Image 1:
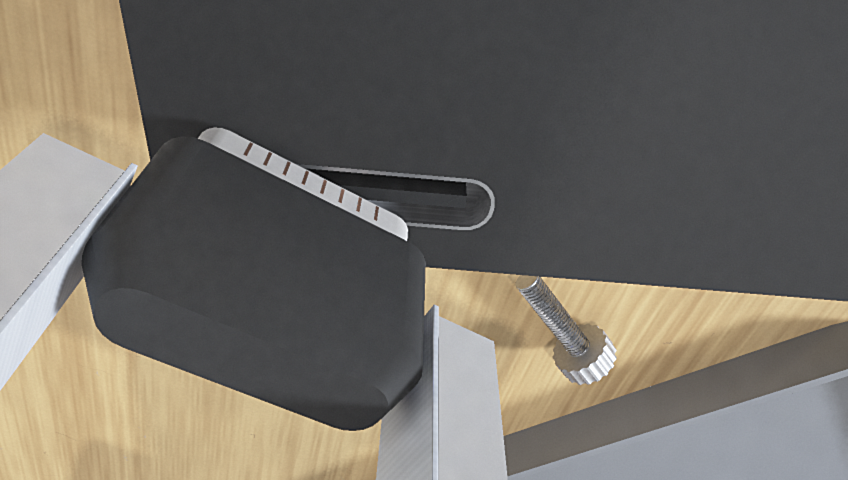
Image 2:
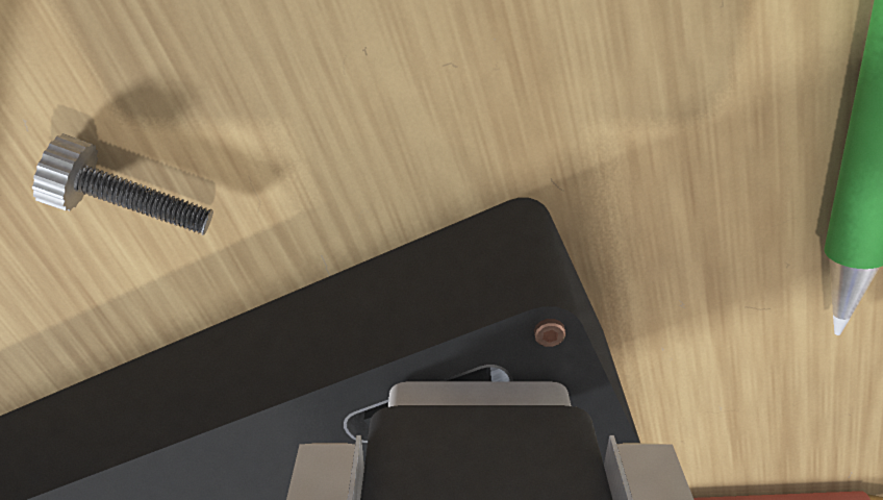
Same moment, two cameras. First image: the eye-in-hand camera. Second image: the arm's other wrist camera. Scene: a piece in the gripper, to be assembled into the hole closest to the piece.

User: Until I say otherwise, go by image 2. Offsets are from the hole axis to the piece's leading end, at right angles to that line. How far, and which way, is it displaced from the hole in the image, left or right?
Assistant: 9.5 mm right
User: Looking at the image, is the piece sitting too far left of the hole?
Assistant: No
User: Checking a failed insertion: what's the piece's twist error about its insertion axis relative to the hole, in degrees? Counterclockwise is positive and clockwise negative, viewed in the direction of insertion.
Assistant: -26°
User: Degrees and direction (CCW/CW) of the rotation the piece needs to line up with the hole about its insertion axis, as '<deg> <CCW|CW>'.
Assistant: 26 CCW
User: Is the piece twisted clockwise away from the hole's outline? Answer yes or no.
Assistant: Yes
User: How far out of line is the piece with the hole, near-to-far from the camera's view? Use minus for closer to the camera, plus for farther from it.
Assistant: -3.6 mm
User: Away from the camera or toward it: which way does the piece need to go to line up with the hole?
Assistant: away
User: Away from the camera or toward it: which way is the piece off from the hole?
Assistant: toward
